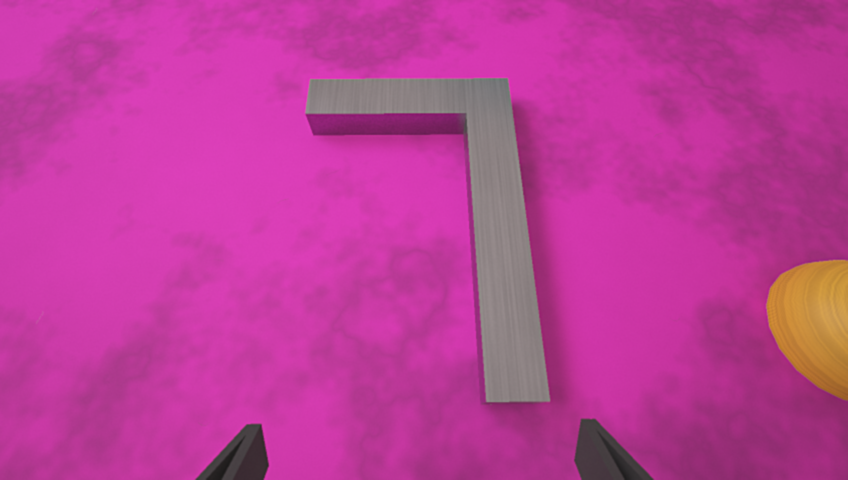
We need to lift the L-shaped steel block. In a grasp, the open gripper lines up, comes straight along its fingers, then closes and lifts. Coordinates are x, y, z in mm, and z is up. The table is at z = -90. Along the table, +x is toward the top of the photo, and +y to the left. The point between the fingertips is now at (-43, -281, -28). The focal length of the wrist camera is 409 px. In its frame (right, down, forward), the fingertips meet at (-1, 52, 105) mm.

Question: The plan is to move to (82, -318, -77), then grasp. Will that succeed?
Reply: Yes

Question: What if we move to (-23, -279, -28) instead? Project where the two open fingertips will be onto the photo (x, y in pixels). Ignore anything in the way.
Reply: (270, 360) and (558, 356)

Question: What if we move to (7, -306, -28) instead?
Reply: (374, 260) and (633, 257)

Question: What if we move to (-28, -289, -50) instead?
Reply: (322, 387) and (571, 383)

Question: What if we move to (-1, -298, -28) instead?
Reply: (346, 286) and (612, 283)

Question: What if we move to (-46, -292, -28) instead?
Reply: (309, 458) and (624, 453)

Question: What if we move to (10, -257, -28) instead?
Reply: (216, 251) and (473, 249)

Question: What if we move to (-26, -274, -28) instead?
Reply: (250, 372) and (542, 368)
